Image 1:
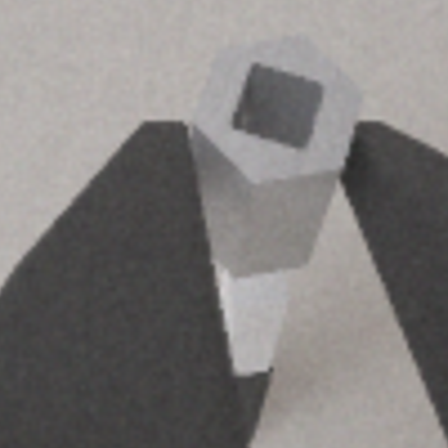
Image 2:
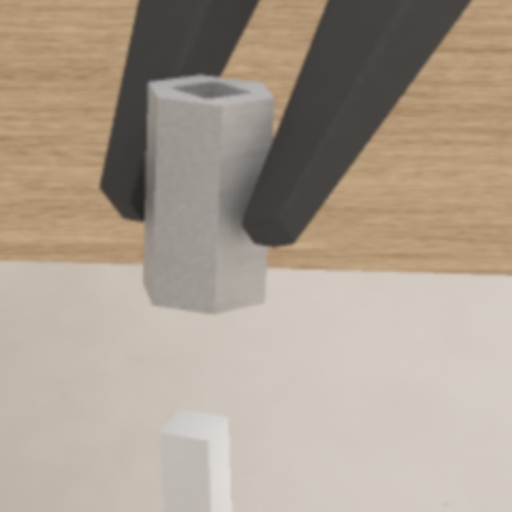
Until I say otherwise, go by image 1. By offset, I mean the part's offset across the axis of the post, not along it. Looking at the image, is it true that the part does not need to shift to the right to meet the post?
No
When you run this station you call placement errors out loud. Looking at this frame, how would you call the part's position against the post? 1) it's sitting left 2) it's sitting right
1
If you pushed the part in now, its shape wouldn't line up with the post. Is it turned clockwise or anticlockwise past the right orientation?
It's turned clockwise past it.
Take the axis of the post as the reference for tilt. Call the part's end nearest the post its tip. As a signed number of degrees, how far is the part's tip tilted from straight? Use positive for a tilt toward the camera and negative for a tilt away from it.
-6.1°
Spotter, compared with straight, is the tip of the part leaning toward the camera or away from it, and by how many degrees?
Away from the camera, 6.1°
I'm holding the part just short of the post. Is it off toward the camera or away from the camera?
It's off toward the camera.
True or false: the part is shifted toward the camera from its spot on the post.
True
